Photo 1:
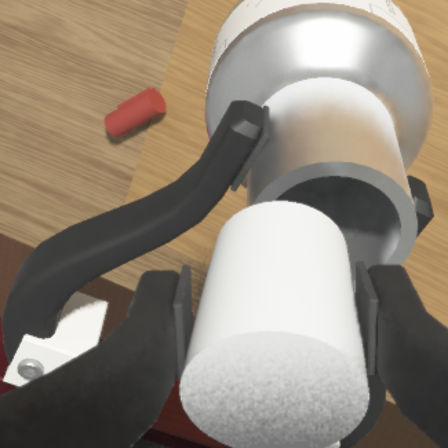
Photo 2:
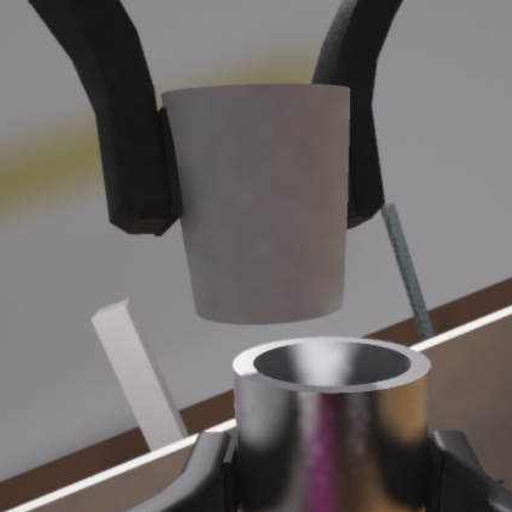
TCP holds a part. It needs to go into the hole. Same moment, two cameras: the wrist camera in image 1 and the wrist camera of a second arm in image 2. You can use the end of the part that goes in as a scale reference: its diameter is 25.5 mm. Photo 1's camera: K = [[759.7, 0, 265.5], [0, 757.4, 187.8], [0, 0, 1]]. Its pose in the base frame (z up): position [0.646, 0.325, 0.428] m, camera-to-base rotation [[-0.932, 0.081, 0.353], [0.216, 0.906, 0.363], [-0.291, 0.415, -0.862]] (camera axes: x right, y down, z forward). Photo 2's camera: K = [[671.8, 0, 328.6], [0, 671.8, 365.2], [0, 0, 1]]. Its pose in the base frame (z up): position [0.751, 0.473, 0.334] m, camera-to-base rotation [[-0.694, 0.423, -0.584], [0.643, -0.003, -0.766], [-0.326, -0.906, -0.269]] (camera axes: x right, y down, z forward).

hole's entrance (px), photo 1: (331, 233)
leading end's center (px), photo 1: (280, 254)
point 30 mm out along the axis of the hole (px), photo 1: (343, 352)
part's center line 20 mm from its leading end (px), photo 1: (276, 337)
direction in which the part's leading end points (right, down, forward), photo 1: [0.05, -0.58, 0.81]
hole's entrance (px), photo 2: (332, 361)
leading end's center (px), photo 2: (270, 306)
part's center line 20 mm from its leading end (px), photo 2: (262, 175)
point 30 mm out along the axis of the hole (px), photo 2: (332, 173)
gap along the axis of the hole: 9.7 mm
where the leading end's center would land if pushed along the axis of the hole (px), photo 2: (271, 364)
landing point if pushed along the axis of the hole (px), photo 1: (280, 220)

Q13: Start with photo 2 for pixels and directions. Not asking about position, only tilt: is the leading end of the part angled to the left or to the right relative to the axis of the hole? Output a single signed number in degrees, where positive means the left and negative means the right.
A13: -2.1

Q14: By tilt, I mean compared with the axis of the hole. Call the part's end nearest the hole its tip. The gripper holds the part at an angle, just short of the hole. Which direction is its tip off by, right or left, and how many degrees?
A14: Right, 2.1 degrees

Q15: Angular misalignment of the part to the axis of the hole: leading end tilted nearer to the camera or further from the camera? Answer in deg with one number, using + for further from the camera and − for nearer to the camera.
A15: 1.3

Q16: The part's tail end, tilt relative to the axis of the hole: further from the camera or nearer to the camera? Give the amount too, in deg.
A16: 1.3° nearer

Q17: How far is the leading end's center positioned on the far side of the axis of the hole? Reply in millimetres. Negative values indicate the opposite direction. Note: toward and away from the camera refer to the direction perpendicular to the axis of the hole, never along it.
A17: -1.6

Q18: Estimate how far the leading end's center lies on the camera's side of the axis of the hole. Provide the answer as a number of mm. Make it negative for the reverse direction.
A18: 1.6

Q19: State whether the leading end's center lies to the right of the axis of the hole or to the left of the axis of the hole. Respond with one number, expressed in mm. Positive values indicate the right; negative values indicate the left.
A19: -9.9

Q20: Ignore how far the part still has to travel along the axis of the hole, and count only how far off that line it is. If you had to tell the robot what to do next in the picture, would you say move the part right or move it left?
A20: I'd say move it right.

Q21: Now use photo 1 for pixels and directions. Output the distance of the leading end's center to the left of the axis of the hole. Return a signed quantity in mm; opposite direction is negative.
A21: 9.4

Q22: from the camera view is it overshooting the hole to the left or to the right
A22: to the left
